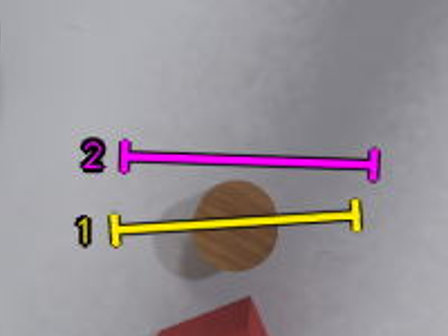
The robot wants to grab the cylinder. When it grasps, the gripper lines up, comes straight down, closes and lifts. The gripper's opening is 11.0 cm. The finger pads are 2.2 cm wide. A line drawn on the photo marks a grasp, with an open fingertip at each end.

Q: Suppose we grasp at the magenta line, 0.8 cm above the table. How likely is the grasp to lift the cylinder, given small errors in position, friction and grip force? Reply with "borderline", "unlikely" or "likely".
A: unlikely
